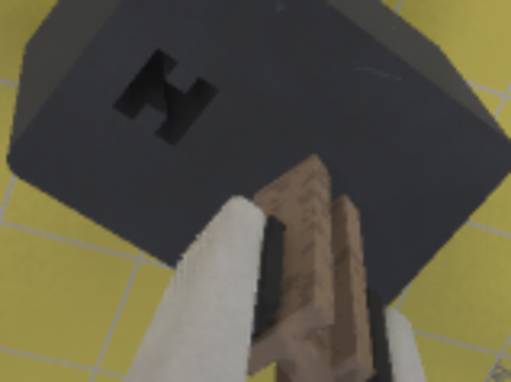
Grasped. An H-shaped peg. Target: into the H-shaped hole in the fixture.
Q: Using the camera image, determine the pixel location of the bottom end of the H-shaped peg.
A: (306, 202)
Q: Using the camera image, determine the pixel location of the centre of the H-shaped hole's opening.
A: (166, 98)
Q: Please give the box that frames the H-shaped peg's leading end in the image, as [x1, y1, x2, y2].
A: [258, 160, 352, 242]
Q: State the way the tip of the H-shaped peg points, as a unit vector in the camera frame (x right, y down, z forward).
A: [-0.01, -0.34, 0.94]
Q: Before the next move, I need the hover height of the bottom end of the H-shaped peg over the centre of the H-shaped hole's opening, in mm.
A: 12
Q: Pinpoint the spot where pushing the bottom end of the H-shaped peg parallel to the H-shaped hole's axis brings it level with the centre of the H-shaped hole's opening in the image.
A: (293, 166)
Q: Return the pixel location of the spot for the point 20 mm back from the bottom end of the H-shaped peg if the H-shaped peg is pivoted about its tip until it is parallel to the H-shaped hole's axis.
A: (331, 273)
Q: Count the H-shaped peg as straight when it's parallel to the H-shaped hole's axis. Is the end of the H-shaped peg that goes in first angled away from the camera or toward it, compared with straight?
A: away
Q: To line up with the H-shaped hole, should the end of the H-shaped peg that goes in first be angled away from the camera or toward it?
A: toward
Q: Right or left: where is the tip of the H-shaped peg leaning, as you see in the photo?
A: right
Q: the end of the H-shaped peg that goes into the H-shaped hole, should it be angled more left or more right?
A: left
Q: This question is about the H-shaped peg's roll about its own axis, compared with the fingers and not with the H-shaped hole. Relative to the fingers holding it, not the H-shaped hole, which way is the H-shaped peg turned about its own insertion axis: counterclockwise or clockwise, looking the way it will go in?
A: Clockwise
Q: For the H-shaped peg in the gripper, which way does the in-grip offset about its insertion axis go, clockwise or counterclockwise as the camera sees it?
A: clockwise
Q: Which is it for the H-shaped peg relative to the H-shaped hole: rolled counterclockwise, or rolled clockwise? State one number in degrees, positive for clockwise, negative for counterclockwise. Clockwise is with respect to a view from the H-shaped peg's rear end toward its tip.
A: 15.7
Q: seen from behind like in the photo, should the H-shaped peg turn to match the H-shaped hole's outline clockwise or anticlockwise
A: anticlockwise
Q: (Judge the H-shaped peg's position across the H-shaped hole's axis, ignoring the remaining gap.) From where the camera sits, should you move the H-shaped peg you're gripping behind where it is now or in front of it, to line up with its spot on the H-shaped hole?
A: In front
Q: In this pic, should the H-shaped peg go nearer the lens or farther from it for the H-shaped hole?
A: Nearer
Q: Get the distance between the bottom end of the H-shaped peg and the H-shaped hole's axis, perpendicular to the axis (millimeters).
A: 23
